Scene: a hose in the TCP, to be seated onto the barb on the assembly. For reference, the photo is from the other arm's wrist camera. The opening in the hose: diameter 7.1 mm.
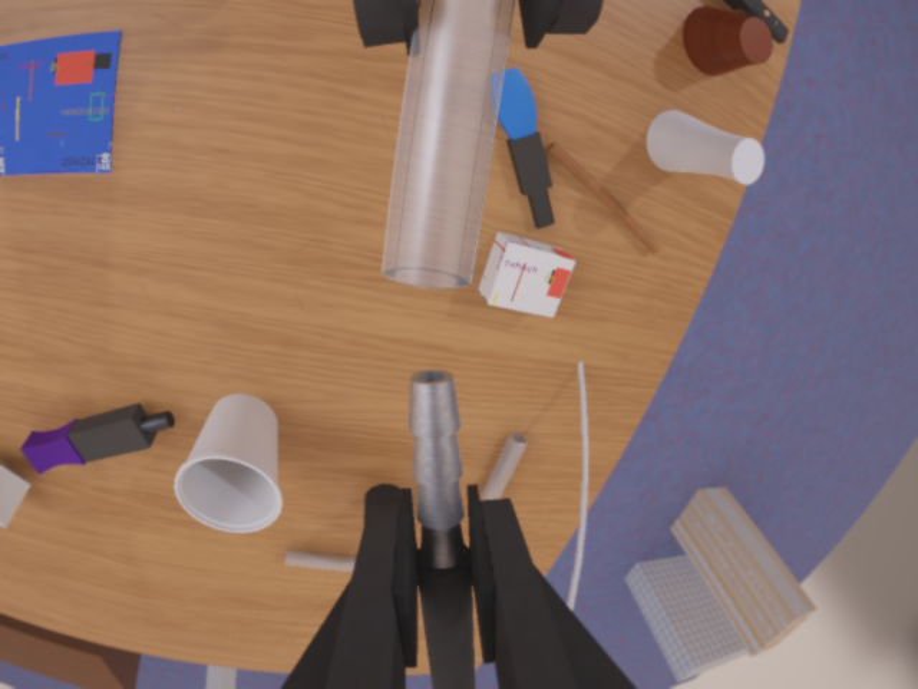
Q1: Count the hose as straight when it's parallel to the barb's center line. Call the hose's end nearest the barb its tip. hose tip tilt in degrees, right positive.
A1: -10
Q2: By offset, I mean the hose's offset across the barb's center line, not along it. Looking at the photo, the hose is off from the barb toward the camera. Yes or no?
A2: Yes
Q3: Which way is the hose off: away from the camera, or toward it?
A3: toward
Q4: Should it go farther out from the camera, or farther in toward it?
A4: Farther out from the camera, 1 mm.
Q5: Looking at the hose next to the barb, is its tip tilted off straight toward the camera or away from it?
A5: Its tip is tilted off away from the camera.
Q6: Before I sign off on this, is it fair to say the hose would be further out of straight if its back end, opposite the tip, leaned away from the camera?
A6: No
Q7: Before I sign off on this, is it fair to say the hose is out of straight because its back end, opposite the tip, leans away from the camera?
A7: No
